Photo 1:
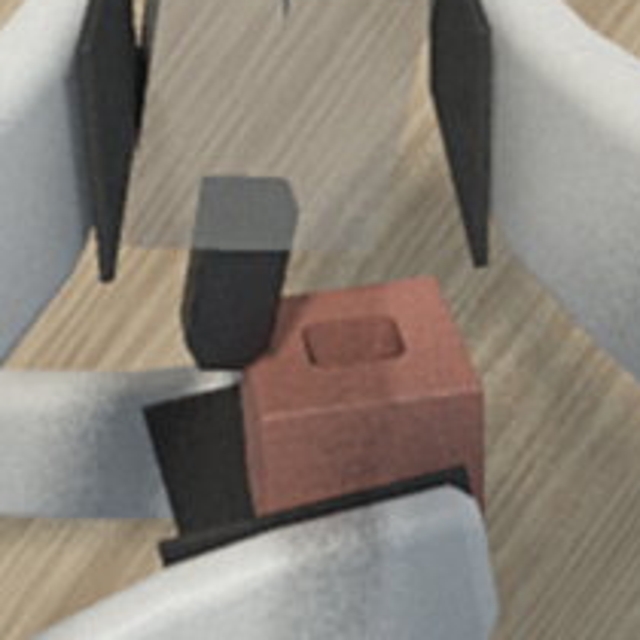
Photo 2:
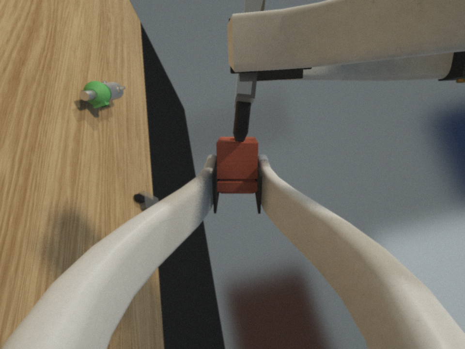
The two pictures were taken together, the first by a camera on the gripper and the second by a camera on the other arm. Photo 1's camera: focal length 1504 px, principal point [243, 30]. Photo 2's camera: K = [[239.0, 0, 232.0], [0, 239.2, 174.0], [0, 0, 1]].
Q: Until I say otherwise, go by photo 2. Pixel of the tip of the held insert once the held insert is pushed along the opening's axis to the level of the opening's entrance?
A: [239, 143]
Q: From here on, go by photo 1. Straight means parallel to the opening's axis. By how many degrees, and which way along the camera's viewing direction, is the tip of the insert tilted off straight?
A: 4.4° away from the camera
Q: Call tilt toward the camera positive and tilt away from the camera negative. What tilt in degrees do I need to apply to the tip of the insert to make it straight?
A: +4.4°
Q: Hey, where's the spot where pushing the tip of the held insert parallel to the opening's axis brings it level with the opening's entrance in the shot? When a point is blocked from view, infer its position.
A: [219, 365]
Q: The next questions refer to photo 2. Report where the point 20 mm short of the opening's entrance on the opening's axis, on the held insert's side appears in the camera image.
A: [237, 94]
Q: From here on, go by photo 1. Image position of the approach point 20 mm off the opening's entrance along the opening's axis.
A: [345, 153]
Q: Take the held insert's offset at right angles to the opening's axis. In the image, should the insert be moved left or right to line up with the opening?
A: Right
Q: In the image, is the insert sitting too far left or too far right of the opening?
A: Left
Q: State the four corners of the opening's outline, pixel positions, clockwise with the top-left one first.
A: [298, 325], [392, 312], [409, 357], [311, 370]
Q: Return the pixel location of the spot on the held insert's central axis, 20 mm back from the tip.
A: [252, 180]
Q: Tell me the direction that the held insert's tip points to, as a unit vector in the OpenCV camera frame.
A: [-0.15, 0.86, 0.48]
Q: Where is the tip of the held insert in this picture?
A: [219, 358]
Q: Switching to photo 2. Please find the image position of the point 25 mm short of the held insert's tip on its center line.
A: [245, 80]
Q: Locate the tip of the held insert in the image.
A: [239, 141]
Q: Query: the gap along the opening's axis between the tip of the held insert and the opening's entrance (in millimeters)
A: 0.7
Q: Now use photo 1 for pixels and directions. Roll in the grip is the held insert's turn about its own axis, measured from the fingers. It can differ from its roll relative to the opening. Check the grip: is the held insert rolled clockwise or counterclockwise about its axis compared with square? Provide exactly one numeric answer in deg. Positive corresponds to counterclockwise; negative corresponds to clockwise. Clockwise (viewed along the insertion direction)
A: +9.5
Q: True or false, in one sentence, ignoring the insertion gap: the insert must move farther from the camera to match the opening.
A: True, it must move farther from the camera.
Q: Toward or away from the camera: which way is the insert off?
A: Toward the camera
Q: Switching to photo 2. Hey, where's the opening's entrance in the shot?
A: [237, 139]
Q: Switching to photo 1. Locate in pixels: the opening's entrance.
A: [353, 340]
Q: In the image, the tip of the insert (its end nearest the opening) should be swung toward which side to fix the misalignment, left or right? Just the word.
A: right
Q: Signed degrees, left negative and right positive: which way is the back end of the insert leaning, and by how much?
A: +12.3°
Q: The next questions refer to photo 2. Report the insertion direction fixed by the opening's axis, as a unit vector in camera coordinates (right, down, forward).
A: [0.00, 0.96, 0.27]
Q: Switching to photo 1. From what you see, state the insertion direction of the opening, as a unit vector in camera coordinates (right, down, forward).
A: [0.06, 0.90, 0.42]
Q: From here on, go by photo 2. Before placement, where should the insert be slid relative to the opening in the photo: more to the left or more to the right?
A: It should be slid more to the left.
